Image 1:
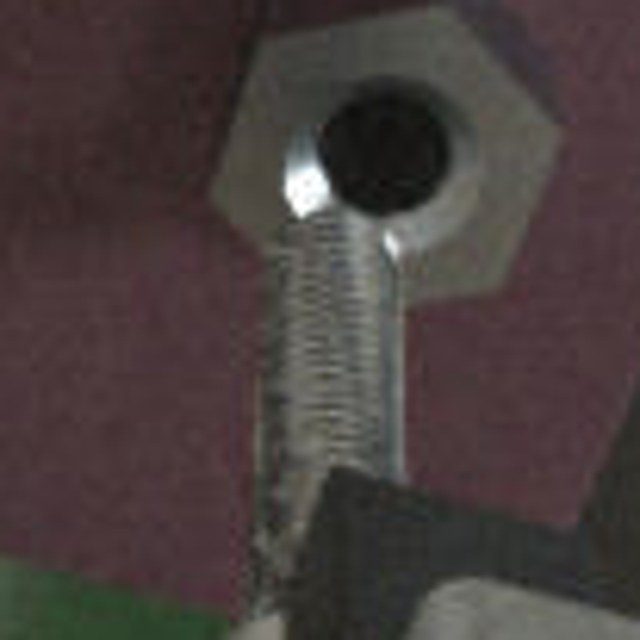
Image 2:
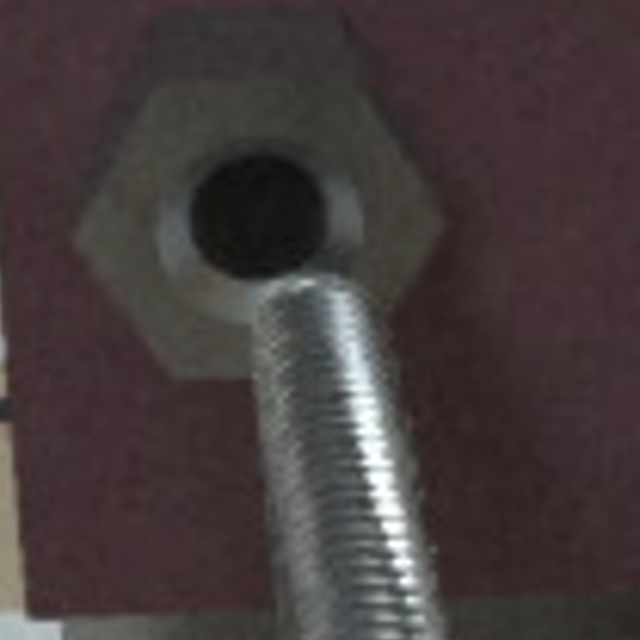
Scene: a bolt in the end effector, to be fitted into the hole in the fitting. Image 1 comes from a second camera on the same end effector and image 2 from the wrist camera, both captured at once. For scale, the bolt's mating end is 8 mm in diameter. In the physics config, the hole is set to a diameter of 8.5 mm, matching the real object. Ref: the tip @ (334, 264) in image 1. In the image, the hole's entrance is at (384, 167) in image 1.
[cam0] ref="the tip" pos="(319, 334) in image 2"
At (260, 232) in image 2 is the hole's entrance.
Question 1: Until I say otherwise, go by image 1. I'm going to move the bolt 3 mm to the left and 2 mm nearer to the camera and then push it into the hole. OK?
No. That move goes the wrong way. Move the bolt 3 mm to the right and 2 mm nearer to the camera. Then push it straight in.
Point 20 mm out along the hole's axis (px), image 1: (386, 324)
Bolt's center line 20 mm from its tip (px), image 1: (330, 439)
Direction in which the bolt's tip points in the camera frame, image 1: [0.00, -0.56, 0.83]
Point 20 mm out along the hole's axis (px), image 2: (279, 400)
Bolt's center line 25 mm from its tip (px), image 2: (355, 579)
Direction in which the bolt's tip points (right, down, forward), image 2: [-0.07, -0.50, 0.86]
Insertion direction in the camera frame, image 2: [-0.07, -0.50, 0.86]
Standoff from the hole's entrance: 9 mm
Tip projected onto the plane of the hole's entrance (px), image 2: (309, 264)
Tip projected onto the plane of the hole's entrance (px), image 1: (335, 197)
